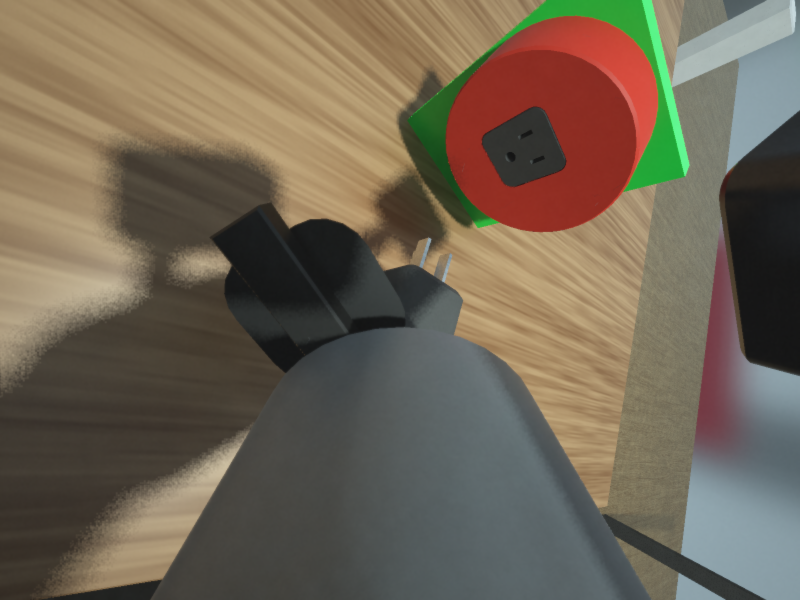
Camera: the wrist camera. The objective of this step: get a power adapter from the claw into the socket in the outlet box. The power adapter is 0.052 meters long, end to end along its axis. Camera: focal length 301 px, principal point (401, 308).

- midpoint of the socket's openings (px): (521, 152)
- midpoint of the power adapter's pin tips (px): (427, 249)
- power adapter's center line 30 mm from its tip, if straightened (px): (387, 301)
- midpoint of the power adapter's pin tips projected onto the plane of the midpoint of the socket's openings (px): (494, 162)
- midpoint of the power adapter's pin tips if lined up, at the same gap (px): (452, 246)
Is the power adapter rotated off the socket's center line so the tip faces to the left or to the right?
left
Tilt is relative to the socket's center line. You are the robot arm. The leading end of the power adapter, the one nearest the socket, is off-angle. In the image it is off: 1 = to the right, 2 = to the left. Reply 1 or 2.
2
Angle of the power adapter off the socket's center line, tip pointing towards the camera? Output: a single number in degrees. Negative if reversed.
4.0
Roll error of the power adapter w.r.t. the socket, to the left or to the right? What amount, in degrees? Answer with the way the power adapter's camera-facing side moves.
0.0°
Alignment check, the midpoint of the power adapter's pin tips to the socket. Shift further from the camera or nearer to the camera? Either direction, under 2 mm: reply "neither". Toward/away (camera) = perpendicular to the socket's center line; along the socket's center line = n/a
nearer
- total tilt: 18.3°
